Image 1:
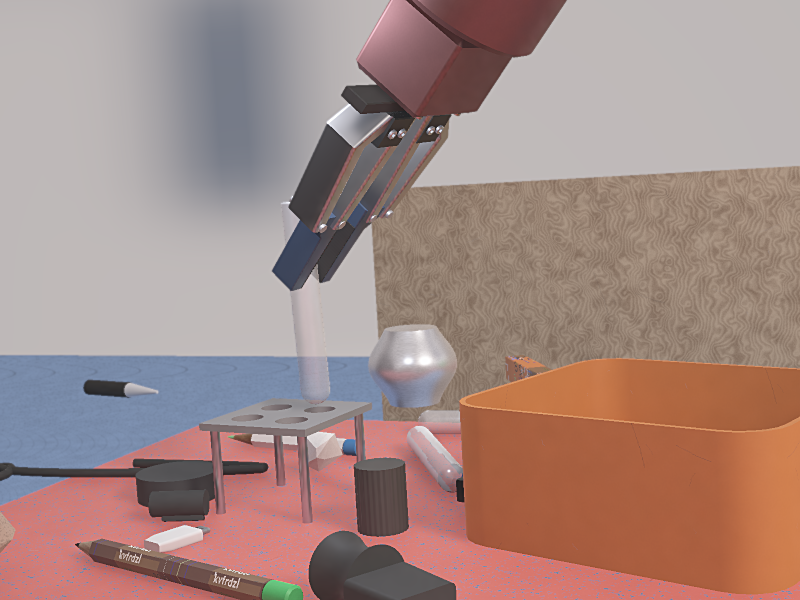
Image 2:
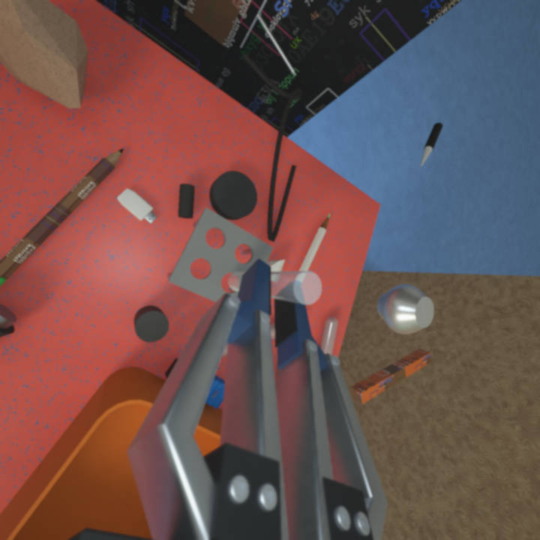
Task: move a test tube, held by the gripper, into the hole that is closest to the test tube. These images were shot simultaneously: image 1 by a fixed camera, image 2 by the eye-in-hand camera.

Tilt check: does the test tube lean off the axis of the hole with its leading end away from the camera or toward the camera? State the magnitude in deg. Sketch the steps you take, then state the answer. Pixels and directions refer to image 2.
Leading end at (235, 281)
50 mm back along its center line: (259, 283)
If it were straight, that would be at (262, 285)
The difference has a component of 3.8 px toward the camera
At about 1.38 px/mm, that's 3.8 / 1.38 = 2.8 mm
Its back end leans asin(2.8 / 50) = 3° that way, so its leading end points away from the camera
Answer: Away, 3°
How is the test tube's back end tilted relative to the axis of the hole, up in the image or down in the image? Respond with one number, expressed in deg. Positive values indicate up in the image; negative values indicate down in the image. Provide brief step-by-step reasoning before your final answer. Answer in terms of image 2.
Leading end at (235, 281)
50 mm back along its center line: (259, 283)
If it were straight, that would be at (262, 285)
The difference has a component of 1.7 px up in the image
At about 1.55 px/mm, that's 1.7 / 1.55 = 1.1 mm
Its back end leans asin(1.1 / 50) = 1° that way, so its leading end points down in the image
Answer: 1
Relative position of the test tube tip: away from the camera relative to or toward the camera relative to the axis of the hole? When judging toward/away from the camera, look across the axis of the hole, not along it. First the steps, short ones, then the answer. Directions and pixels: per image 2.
Image 2: leading end at (235, 281), hole at (230, 283)
Image 1: leading end at (316, 403), hole at (319, 409)
Let g be the gap along the axis, d the offset away from image 2's camera, and s the offset downward in image 2
s ≈ -2.0 mm
In image 2 it looks 3.1 mm out along the axis: 0.35 g + 0.94 d + 0.01 s = 3.1
In image 1 it looks 3.2 mm out along the axis: 0.98 g + 0.18 d - 0.06 s = 3.2
Solving: g = 2.7 mm, d = 2.3 mm
Answer: Away
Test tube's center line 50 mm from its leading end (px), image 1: (307, 310)
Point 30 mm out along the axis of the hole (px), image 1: (315, 352)
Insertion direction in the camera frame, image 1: [0.06, 0.99, 0.10]
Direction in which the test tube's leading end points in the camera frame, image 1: [0.09, 0.98, 0.15]
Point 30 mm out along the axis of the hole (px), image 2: (245, 285)
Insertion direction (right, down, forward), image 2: [-0.47, -0.02, 0.88]
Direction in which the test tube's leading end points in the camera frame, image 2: [-0.43, 0.01, 0.90]
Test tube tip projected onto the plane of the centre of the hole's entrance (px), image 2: (233, 281)
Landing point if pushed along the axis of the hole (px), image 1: (317, 408)
